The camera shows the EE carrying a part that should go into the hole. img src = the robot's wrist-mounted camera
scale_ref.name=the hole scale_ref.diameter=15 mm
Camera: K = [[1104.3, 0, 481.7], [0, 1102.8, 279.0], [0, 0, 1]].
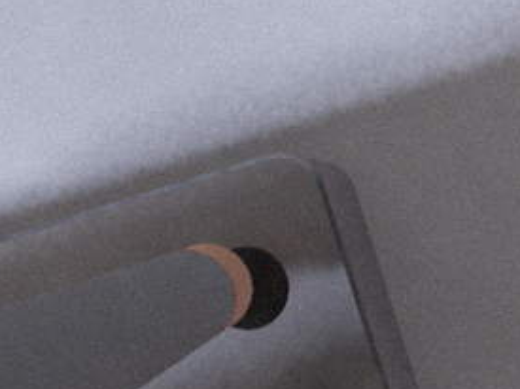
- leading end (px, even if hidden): (209, 287)
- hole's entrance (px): (247, 288)
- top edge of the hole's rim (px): (246, 246)
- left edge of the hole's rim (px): (204, 288)
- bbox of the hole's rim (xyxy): [205, 246, 289, 329]
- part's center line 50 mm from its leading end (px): (105, 338)
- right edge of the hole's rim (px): (289, 288)
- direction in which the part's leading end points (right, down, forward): [0.00, -0.12, 0.99]

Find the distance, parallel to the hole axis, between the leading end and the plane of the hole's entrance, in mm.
Hard to tell when looking along the axis: roughly 5 to 26 mm. A side view would settle it.
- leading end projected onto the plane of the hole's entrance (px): (229, 280)

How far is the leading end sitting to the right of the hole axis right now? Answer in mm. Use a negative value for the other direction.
-3.2

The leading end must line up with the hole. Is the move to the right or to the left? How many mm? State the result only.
right, 3.2 mm

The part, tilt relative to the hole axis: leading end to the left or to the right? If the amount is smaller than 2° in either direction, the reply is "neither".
neither

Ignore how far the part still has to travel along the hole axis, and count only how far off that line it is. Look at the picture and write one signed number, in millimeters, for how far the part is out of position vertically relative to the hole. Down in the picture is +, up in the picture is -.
-1.4 mm

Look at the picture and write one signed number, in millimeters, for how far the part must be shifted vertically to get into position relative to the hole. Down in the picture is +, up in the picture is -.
+1.4 mm
